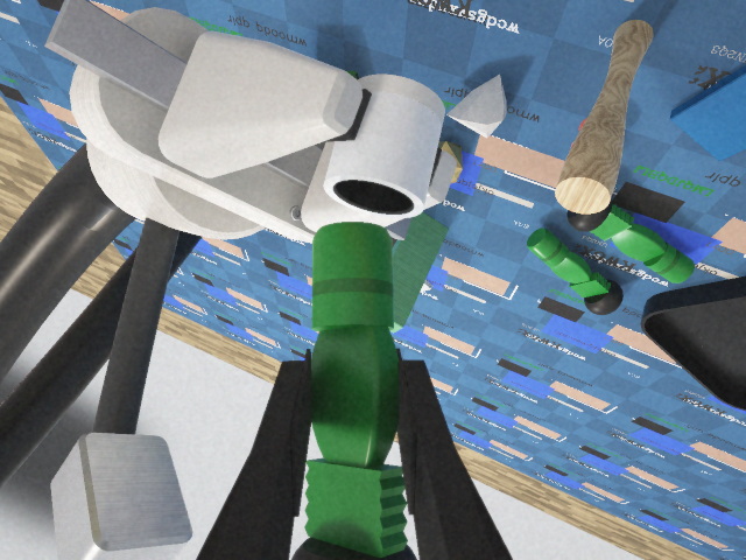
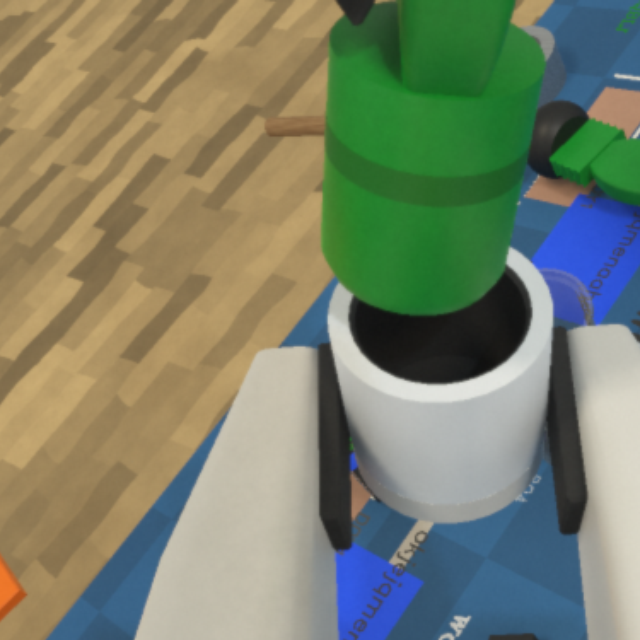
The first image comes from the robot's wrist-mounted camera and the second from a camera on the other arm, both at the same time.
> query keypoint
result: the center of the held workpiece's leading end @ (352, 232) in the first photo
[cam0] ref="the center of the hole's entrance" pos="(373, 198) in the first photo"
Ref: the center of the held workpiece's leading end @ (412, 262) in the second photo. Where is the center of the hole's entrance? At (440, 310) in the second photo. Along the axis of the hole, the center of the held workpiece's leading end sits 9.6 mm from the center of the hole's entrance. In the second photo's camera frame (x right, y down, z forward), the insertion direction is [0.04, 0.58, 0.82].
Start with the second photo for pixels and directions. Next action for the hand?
Tilt the held workpiece's rear end 10° left and 10° toward the camera, pivoting on its tip. Move the held workpiece 2.5 mm right and 1.6 mm away from the camera. Then push it straight in.

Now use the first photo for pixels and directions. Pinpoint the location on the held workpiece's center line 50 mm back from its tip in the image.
(353, 455)

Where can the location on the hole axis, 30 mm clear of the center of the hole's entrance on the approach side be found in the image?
(343, 319)

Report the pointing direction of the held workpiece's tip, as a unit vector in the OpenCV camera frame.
[-0.01, -0.98, 0.21]

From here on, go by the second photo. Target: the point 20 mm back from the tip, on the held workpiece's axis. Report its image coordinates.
(434, 77)

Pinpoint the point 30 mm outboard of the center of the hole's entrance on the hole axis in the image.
(423, 81)

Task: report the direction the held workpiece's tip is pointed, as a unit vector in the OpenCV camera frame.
[-0.12, 0.71, 0.70]

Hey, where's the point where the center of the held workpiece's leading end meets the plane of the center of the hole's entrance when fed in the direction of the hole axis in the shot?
(418, 323)

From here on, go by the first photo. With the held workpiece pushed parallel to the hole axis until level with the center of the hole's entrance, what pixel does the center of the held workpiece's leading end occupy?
(361, 194)
